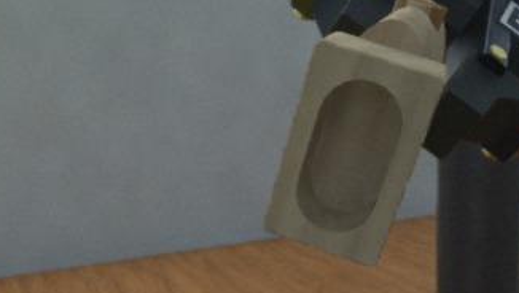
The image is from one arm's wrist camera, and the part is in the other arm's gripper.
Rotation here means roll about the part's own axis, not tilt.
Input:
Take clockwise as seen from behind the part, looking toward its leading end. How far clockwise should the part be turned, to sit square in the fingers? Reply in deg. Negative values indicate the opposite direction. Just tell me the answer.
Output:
-18
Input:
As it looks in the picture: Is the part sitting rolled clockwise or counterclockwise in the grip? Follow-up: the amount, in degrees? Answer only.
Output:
Counterclockwise, 18 degrees
